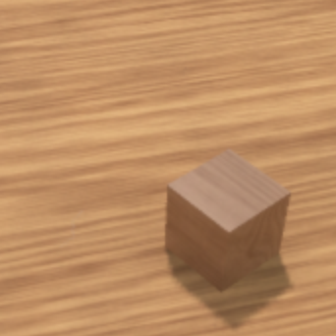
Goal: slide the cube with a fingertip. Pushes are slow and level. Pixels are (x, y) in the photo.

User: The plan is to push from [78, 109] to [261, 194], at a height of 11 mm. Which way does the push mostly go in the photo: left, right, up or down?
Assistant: right

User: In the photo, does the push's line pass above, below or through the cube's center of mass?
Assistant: Above it

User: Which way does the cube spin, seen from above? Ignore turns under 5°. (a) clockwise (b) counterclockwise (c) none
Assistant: a
